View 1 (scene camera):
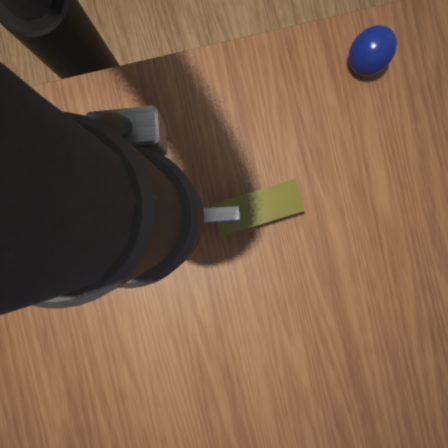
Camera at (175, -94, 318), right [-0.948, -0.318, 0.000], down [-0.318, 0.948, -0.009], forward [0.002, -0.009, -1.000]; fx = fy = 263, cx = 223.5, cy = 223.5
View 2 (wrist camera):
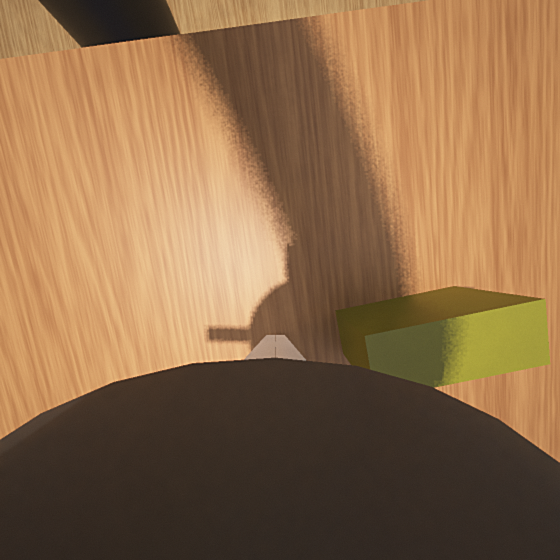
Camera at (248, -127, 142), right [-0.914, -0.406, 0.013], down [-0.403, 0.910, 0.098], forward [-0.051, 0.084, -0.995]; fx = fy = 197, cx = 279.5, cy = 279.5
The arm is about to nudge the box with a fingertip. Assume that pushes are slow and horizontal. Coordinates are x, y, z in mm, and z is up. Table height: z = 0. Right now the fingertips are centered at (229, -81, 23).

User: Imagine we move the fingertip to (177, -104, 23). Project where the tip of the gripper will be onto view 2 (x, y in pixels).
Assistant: (365, 340)

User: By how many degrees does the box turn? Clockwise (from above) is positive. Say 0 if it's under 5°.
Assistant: 0
